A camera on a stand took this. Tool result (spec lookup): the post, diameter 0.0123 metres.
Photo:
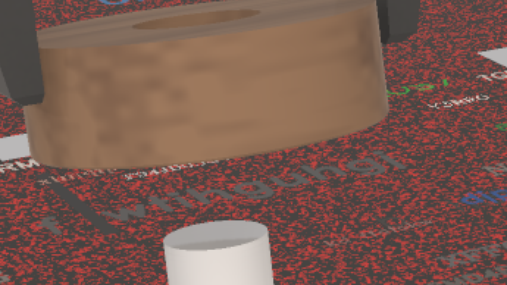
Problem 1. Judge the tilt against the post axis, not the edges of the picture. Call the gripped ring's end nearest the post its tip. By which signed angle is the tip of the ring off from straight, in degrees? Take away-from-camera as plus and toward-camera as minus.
-4.5°
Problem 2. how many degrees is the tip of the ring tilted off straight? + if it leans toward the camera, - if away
+4.5°
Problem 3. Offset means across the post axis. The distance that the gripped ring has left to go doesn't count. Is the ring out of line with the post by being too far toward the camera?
Yes
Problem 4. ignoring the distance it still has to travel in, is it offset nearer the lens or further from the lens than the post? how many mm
nearer the lens, 3.2 mm
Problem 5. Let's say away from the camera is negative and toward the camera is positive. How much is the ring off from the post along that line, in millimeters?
+3.2 mm
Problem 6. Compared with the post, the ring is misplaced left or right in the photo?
Right
